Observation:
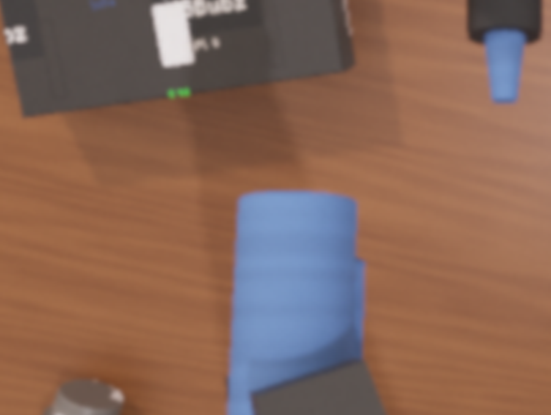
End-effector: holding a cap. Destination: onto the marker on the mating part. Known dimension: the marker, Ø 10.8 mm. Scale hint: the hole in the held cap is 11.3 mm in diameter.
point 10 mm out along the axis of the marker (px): (504, 177)
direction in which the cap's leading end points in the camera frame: [0.00, -0.98, 0.20]
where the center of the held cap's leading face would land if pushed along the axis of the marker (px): (303, 74)
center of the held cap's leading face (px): (298, 199)
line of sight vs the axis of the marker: 77°
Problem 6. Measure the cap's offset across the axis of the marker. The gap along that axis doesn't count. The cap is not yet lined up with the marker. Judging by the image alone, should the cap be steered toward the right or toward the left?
Toward the right
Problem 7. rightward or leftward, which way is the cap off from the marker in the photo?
leftward
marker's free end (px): (504, 101)
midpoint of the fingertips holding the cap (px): (290, 369)
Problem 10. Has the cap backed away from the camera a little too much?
No
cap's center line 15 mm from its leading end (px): (293, 333)
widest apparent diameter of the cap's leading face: 118 px
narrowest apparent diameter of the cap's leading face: 16 px
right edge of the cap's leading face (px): (357, 200)
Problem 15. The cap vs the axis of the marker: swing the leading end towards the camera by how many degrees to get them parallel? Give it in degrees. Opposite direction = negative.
0
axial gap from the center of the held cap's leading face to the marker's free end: 14.7 mm
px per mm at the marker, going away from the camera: 1.9
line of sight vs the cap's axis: 82°
